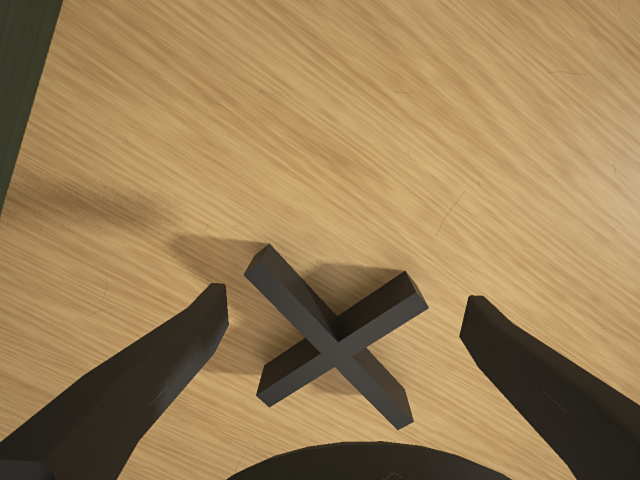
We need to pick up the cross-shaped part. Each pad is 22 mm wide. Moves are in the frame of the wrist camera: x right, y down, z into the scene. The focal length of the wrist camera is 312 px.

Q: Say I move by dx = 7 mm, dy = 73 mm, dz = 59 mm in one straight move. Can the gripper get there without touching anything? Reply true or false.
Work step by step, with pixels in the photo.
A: Path of the gripper's tip: (344, 311) to (348, 406)
Height above the table: 84 mm to 54 mm
Nothing is in the way.
Answer: true

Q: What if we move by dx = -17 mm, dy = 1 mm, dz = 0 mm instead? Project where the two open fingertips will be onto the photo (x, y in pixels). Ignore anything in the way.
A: (188, 308) and (423, 320)

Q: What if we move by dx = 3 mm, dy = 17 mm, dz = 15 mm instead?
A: (241, 335) and (454, 345)
